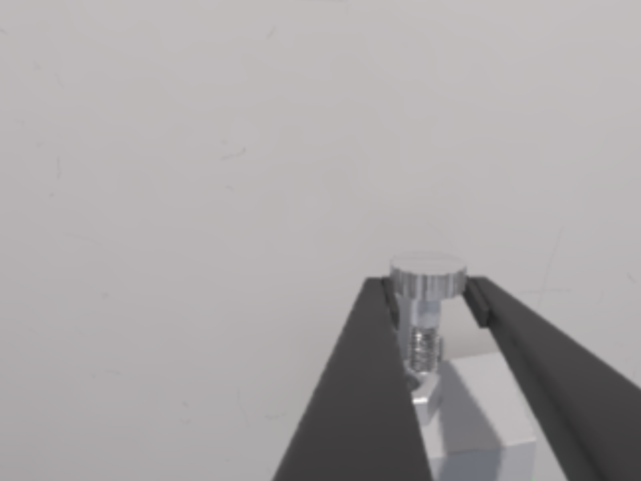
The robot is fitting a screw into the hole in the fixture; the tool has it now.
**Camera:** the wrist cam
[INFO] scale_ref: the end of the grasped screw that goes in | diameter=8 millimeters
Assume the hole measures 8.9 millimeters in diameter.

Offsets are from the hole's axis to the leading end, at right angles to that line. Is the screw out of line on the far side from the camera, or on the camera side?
On the camera side, 5.4 mm.
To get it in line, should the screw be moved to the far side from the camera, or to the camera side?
To the far side from the camera, 5.4 mm.
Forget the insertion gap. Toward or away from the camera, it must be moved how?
Away from the camera
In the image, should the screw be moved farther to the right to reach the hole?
No
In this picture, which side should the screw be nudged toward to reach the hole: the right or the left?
It should be nudged toward the left.
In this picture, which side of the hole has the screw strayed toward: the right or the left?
It has strayed toward the right.
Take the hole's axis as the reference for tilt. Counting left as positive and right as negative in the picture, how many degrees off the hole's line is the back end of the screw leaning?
-6.8°
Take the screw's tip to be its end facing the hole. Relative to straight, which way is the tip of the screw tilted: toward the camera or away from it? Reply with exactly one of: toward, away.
toward
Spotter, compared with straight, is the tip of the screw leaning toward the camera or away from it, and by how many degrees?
Toward the camera, 11.3°
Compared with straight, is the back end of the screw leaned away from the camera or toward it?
Away from the camera
